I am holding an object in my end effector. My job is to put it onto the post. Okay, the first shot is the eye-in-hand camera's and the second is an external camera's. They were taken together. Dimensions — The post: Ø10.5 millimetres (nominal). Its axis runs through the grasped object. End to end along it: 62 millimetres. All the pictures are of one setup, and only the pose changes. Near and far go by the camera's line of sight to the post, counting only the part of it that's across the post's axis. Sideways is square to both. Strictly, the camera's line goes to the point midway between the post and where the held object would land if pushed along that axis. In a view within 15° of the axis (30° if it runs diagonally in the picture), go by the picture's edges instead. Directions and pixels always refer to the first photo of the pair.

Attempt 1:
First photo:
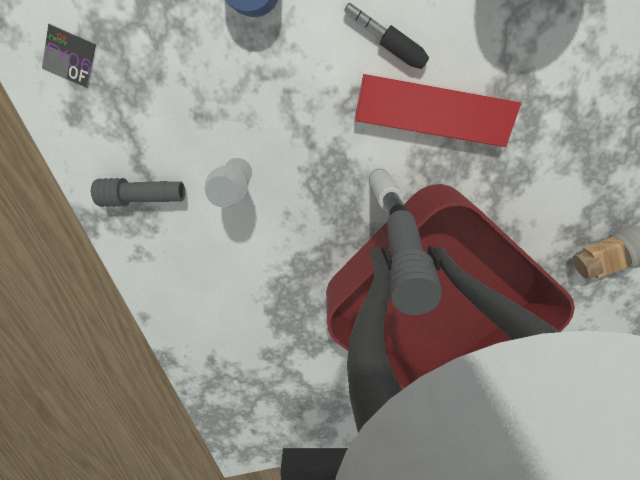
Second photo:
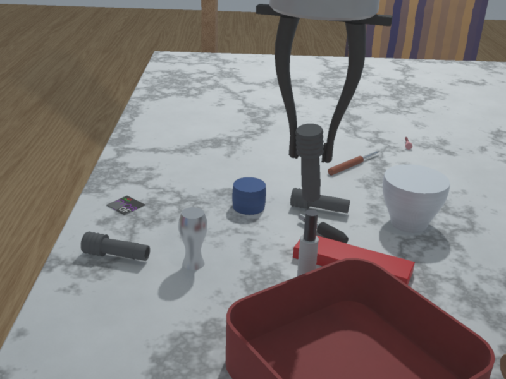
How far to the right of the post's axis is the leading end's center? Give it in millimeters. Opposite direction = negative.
-1.3

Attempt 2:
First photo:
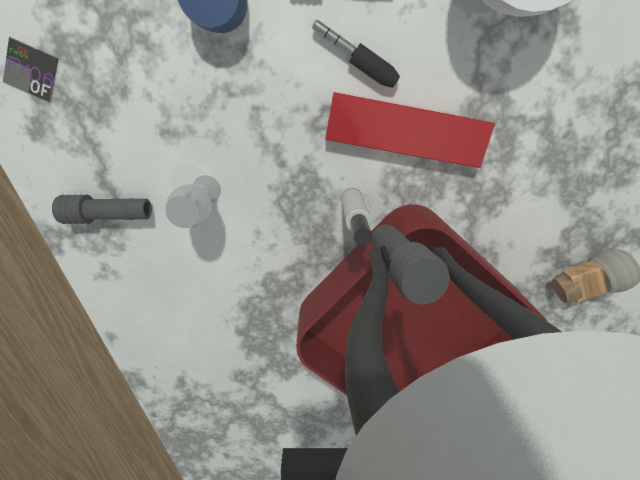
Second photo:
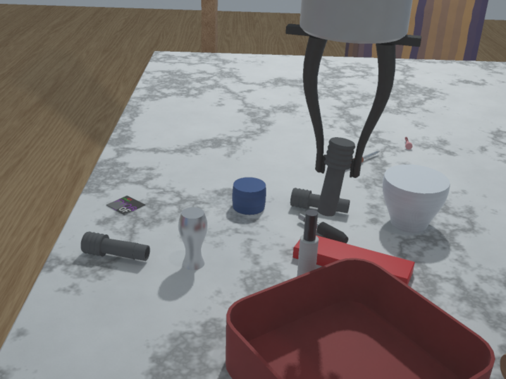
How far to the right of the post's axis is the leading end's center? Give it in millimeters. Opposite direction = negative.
11.2

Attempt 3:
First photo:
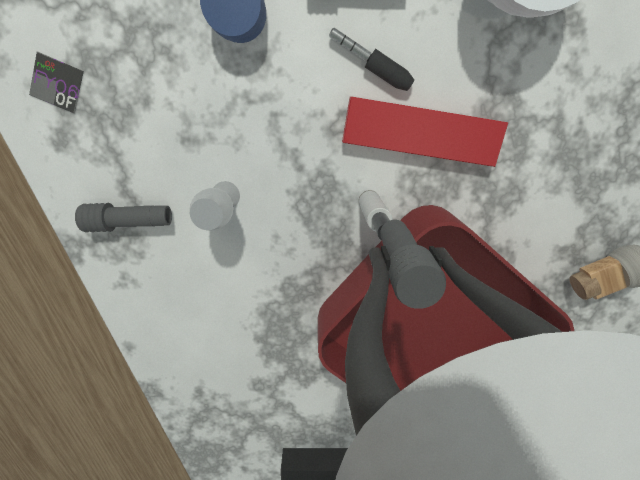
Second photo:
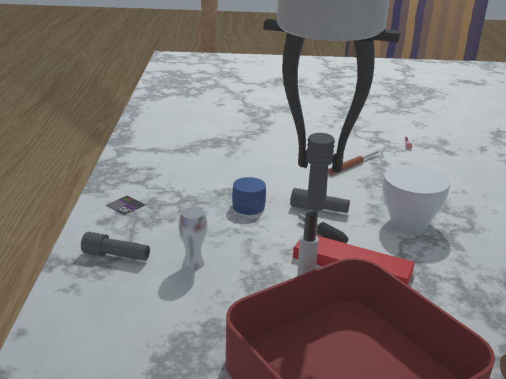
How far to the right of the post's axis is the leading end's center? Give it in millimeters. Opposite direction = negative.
3.5

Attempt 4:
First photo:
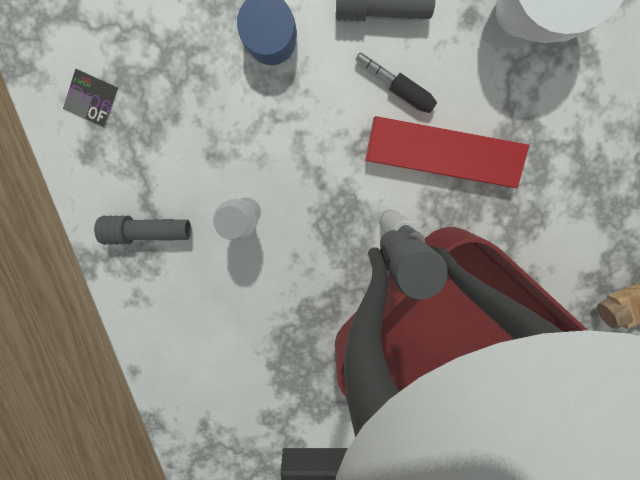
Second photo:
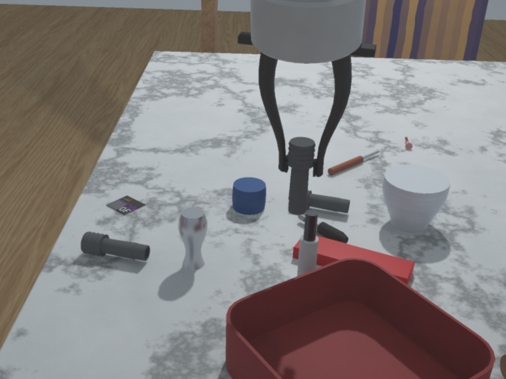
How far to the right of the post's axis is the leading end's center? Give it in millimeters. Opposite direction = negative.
-12.2

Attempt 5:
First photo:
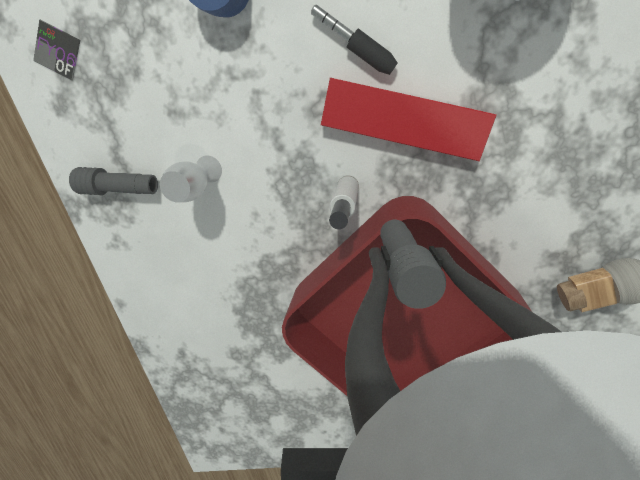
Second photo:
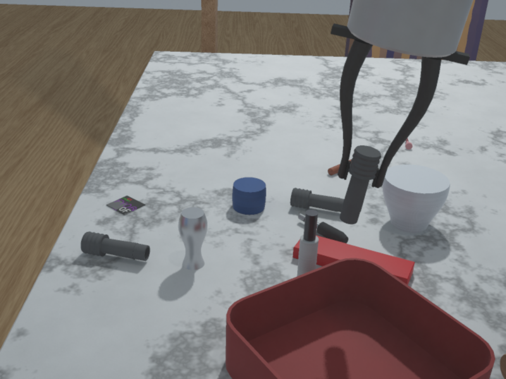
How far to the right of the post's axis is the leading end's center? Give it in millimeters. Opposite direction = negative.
30.5

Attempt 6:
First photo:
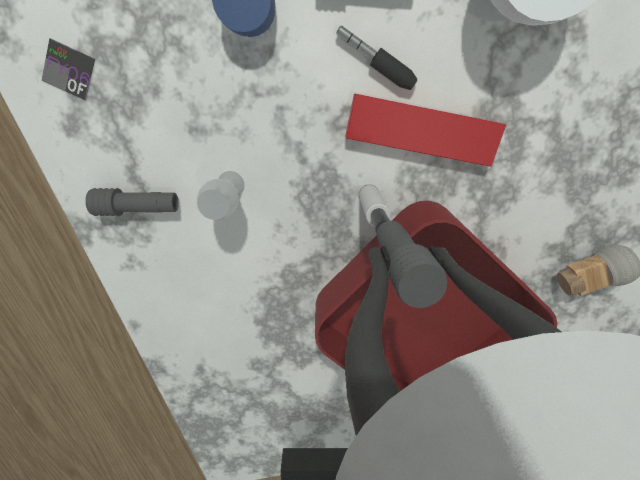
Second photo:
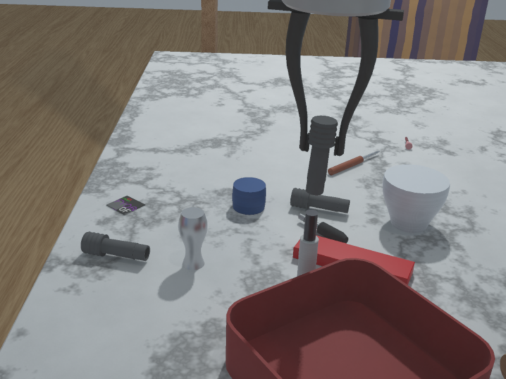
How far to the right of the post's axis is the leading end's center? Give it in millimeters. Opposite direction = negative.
2.0
